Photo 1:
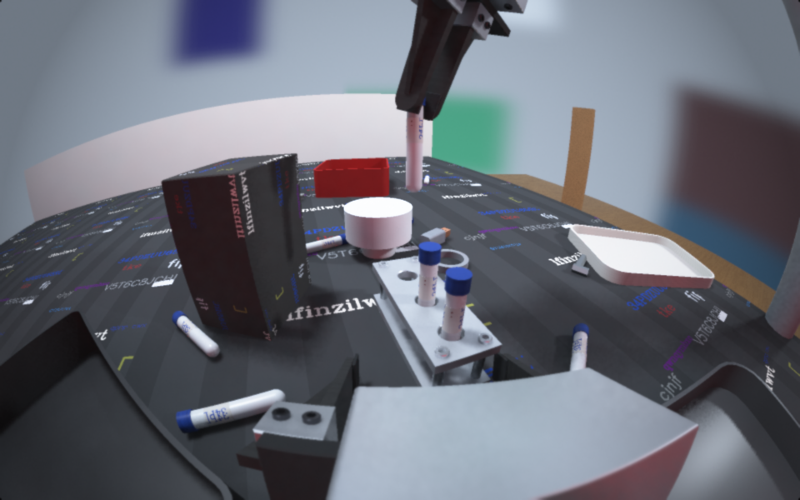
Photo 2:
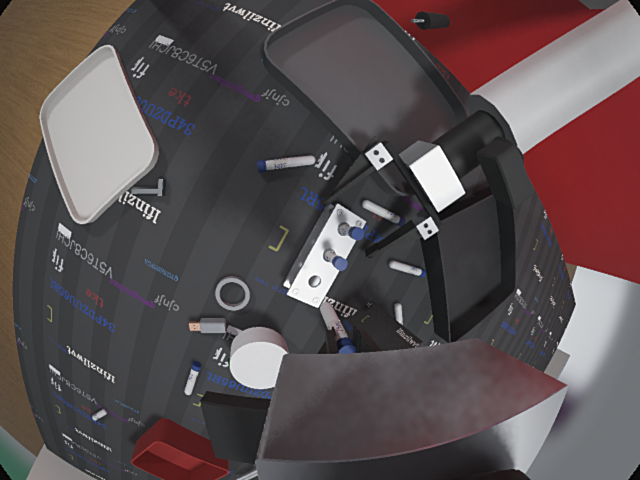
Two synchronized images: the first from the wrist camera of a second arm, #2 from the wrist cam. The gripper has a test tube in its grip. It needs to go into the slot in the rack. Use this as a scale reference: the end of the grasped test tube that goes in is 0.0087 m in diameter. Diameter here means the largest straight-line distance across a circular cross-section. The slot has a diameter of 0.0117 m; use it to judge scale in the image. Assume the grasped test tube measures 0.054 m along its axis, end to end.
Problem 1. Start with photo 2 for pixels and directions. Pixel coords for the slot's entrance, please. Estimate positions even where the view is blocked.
(314, 281)

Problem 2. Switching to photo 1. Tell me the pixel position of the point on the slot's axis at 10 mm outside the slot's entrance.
(408, 259)

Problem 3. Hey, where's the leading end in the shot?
(413, 192)

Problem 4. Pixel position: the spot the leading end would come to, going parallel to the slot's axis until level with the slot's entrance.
(411, 271)

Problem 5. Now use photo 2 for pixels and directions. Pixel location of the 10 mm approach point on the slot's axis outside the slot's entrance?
(317, 285)

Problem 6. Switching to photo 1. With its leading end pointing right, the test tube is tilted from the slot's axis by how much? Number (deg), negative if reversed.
0

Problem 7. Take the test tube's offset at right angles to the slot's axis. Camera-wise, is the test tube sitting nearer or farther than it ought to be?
farther

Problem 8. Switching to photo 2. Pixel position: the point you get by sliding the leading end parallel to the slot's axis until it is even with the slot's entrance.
(309, 283)

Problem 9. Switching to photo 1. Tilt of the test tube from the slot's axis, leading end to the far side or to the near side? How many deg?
6 deg to the near side

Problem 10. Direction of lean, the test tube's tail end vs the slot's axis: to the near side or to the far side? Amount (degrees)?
6 deg to the far side

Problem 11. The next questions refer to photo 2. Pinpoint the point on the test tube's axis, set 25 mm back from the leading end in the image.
(333, 324)

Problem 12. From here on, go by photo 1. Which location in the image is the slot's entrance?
(407, 275)

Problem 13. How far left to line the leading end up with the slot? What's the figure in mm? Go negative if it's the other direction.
2

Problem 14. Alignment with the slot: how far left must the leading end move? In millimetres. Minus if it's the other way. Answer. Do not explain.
2

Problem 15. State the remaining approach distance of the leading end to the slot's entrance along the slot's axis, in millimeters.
48 mm

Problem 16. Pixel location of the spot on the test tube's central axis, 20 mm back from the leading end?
(414, 154)

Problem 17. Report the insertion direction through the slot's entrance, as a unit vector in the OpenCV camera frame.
[-0.01, 0.90, 0.43]

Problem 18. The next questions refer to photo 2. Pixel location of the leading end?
(324, 305)

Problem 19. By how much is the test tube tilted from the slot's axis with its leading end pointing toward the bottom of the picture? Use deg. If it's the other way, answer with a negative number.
-4

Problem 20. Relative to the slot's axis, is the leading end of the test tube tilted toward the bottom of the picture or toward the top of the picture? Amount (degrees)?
4 deg up
